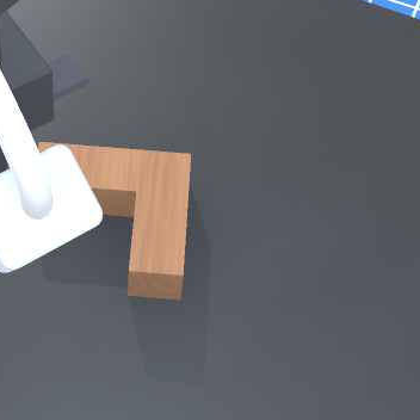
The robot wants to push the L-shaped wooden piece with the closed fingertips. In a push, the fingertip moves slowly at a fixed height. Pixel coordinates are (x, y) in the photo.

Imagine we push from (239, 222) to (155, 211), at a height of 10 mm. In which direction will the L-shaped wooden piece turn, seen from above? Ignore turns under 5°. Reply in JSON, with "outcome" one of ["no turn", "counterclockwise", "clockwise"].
{"outcome": "no turn"}
